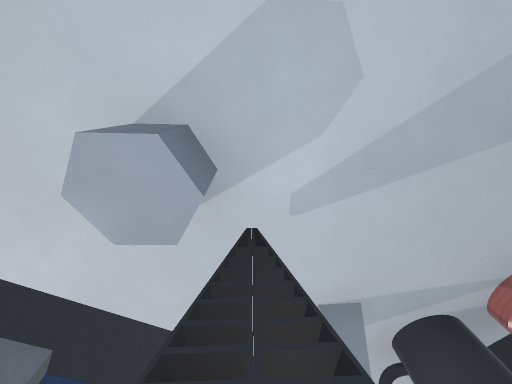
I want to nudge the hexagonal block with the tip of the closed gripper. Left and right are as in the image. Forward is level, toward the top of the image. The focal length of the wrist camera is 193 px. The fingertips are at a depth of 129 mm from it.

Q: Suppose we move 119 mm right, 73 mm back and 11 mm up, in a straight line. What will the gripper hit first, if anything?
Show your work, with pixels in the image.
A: Path of the gripper's tip: [251, 238] to [404, 320]
Height above the table: 16 mm to 27 mm
Nothing is in the way.
Answer: Nothing
